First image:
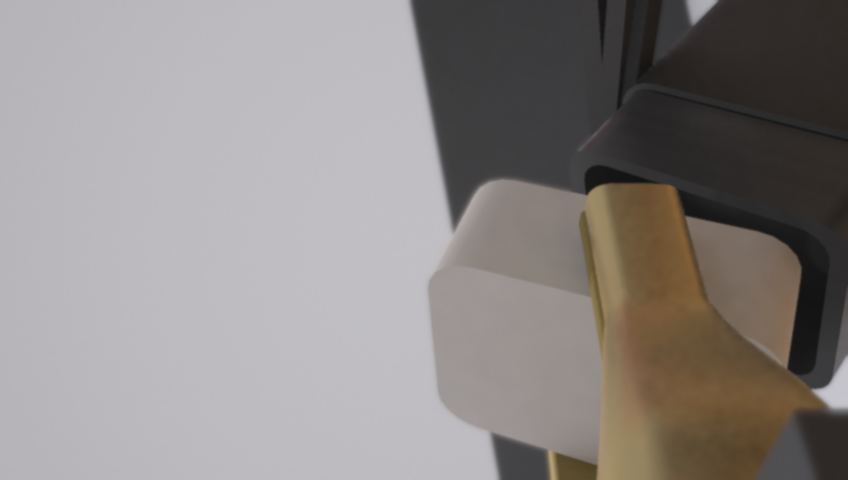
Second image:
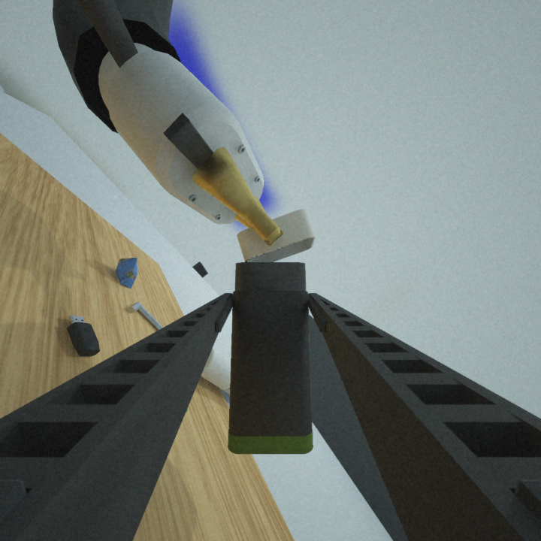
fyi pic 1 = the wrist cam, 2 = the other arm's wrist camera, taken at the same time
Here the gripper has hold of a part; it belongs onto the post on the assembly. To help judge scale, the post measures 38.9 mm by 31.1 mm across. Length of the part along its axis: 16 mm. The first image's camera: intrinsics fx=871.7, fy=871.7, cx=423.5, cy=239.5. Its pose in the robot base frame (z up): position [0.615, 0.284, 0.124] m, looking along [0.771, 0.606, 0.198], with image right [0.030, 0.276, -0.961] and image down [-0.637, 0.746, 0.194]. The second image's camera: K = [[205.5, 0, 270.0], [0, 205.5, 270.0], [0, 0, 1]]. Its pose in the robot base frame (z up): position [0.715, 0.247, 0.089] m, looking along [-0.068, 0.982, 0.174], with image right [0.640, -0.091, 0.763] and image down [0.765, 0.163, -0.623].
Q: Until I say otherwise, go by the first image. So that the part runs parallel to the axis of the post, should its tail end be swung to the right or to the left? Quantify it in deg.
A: Left, 16°
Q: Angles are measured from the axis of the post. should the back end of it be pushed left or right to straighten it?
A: left
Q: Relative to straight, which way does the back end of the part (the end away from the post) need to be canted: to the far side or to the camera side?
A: Far side
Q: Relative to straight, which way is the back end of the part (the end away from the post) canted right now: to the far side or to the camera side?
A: Camera side
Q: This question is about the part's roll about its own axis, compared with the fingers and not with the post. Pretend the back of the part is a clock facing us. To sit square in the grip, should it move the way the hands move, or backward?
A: It should move the way the hands move, 4°.
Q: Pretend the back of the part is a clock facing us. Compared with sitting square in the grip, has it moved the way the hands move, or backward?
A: It has moved backward, 4°.
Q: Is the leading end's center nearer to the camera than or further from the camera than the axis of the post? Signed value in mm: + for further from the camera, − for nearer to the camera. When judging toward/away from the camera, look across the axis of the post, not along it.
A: 4
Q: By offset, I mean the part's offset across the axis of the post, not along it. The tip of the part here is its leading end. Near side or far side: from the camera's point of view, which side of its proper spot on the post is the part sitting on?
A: Far side
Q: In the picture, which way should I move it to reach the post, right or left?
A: right
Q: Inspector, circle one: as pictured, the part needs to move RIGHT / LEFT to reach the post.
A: Right
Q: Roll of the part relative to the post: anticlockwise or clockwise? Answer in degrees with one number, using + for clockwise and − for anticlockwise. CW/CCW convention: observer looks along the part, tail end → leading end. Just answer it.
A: 8
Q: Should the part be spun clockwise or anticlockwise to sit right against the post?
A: anticlockwise
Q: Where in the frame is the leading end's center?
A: (619, 294)
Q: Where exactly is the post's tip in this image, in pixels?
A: (696, 270)
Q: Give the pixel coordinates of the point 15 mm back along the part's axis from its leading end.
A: (591, 379)
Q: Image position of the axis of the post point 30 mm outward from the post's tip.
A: (573, 425)
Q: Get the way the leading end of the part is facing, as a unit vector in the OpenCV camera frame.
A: [0.38, -0.68, 0.63]
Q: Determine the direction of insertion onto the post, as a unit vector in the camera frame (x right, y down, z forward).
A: [0.64, -0.61, 0.46]
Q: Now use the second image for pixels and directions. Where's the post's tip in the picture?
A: (270, 267)
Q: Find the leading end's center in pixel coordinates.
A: (281, 254)
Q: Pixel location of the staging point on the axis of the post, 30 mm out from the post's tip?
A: (270, 220)
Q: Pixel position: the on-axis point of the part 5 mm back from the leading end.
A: (278, 246)
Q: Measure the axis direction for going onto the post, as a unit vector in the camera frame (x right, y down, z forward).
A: [0.00, 0.99, -0.16]
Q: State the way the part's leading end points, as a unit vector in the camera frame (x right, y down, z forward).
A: [0.31, 0.94, -0.14]
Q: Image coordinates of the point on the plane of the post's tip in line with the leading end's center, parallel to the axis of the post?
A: (281, 267)
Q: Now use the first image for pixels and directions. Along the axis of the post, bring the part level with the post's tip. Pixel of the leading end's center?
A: (651, 256)
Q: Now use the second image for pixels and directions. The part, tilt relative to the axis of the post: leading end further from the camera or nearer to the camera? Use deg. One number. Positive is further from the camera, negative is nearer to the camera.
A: 1
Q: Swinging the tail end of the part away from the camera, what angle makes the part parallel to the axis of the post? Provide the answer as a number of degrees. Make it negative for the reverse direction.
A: 1
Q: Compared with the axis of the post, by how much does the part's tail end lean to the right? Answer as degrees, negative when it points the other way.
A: -18
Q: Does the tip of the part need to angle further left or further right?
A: Further left
